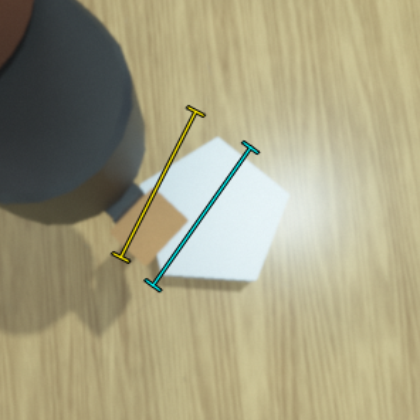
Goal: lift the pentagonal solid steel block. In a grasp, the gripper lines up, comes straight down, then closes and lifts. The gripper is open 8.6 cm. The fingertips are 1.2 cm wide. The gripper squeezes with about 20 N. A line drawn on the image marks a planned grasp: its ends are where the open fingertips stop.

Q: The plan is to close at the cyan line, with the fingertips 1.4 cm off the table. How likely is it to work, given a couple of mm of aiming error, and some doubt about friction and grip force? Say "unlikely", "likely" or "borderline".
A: likely
